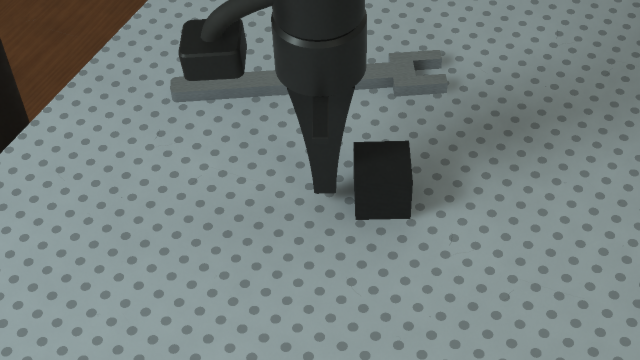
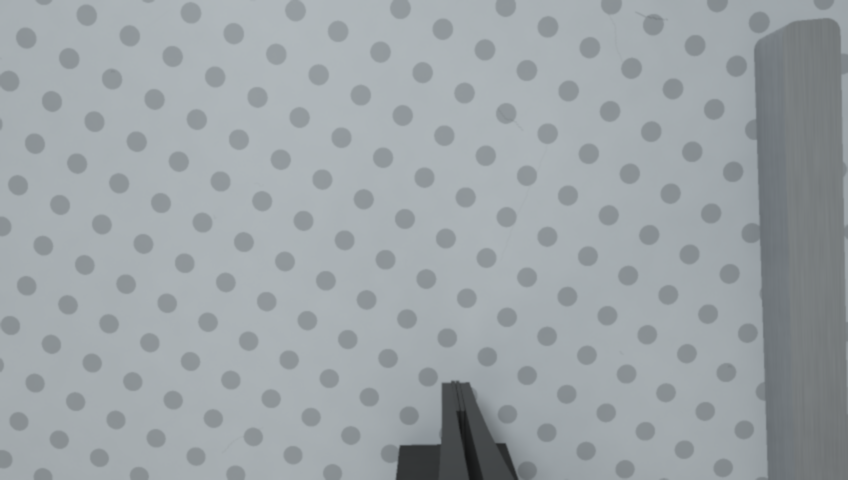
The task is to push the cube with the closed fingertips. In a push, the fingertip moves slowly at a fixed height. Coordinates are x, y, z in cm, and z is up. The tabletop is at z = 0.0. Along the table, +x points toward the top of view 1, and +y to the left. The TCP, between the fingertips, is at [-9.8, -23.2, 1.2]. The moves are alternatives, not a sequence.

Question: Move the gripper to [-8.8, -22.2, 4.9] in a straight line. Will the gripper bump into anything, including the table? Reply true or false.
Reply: false

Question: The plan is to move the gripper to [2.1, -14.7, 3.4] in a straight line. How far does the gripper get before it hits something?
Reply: All the way

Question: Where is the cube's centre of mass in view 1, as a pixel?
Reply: [382, 180]
